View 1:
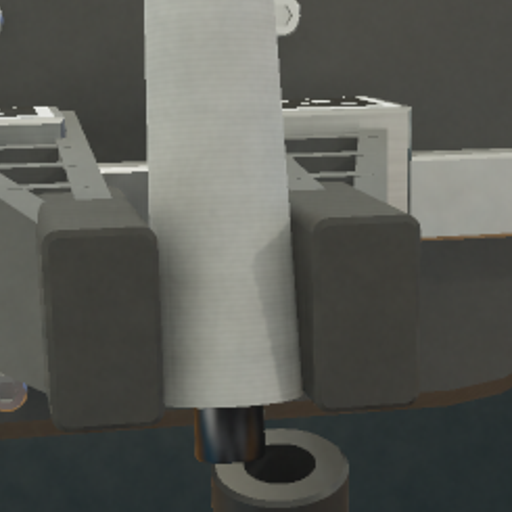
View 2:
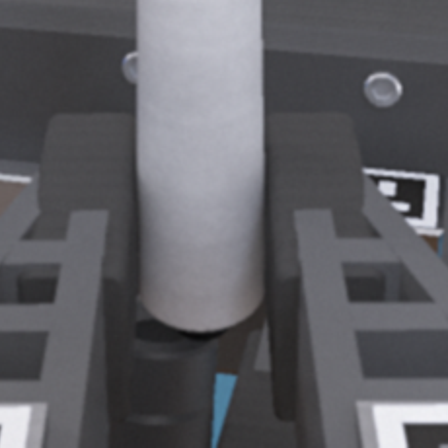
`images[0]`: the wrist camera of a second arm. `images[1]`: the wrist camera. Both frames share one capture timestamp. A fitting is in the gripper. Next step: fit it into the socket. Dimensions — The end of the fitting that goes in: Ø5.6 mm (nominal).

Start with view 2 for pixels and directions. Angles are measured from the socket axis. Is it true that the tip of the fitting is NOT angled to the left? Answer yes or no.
yes
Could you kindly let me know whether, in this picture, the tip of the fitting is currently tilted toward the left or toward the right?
The tip is tilted toward the right.
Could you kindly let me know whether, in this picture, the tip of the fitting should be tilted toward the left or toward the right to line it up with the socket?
The tip should be tilted toward the left.
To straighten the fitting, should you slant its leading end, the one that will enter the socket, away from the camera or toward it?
toward
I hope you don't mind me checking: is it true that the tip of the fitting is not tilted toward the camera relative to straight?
Yes
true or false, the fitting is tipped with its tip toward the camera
false
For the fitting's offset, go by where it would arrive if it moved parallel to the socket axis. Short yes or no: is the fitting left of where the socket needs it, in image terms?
No
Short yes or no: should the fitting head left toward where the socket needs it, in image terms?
Yes
